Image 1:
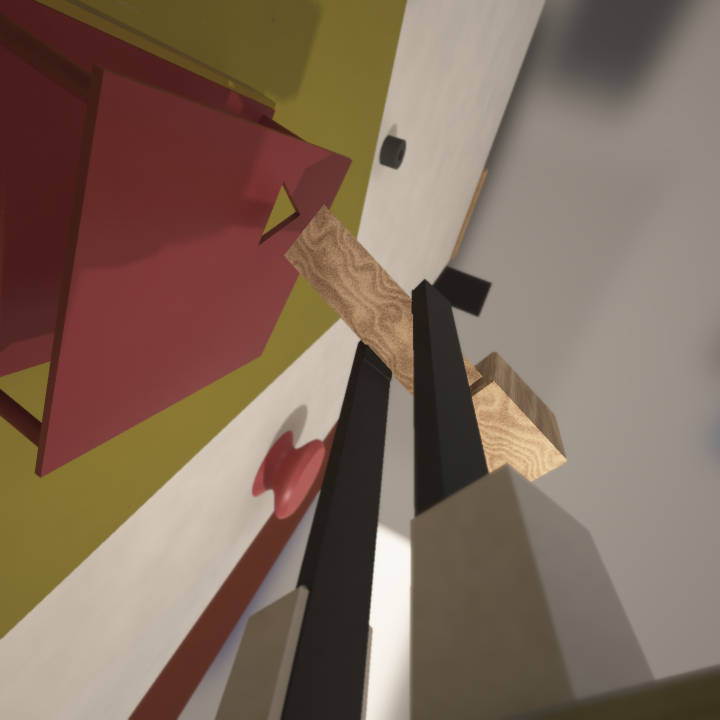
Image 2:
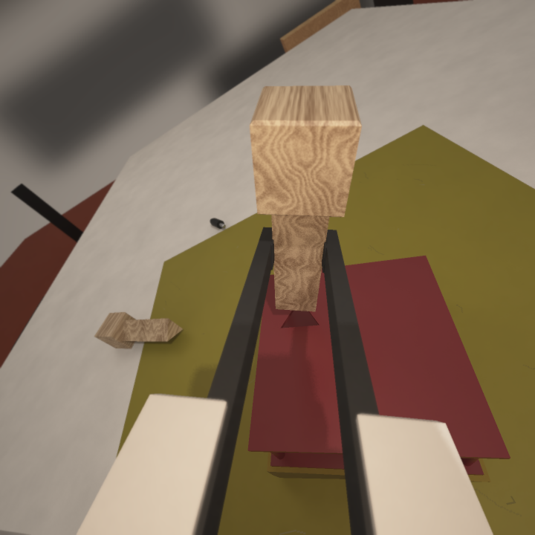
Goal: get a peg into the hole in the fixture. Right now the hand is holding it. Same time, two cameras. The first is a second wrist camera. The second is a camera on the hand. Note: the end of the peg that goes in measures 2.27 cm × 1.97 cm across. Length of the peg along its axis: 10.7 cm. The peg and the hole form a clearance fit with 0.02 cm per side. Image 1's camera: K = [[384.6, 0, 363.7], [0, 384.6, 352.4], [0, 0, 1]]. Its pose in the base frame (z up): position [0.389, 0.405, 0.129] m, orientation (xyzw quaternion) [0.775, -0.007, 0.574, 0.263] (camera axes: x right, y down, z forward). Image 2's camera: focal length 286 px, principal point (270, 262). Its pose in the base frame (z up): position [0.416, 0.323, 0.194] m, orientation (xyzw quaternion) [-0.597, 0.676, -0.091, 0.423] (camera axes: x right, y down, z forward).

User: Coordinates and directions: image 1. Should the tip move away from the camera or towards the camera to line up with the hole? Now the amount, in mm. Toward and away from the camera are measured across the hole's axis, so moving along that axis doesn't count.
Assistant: Towards, 3.9 mm
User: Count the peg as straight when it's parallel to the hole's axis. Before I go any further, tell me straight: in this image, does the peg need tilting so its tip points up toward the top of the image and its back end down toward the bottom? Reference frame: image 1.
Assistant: No
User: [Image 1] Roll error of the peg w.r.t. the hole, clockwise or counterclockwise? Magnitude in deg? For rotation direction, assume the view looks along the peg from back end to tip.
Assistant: Clockwise, 2°
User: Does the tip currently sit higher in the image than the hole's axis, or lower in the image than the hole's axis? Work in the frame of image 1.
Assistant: Higher
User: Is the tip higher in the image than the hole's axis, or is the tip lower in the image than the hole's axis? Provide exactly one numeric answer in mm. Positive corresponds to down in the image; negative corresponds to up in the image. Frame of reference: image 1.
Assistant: -1.3
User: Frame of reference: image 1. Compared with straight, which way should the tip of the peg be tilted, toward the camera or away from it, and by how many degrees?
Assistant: Away from the camera, 3°
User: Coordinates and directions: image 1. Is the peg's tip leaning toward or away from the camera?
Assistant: It's leaning toward the camera.
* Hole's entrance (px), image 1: (281, 214)
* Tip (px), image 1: (312, 231)
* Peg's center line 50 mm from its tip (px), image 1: (409, 336)
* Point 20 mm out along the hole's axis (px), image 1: (328, 246)
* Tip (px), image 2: (295, 300)
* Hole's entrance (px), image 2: (299, 316)
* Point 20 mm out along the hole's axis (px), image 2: (292, 297)
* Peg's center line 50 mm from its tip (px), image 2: (299, 238)
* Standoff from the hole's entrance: 10.8 mm
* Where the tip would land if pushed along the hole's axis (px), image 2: (299, 311)
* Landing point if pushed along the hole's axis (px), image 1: (287, 214)
